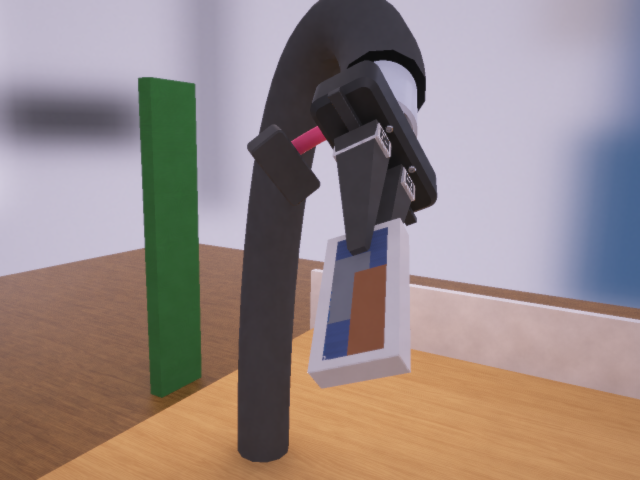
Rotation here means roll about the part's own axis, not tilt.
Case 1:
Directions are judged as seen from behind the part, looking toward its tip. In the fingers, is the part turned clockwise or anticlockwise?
anticlockwise
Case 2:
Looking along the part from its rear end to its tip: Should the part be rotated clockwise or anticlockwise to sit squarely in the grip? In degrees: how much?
4° clockwise
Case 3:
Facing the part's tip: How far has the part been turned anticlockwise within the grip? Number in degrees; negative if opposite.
-4
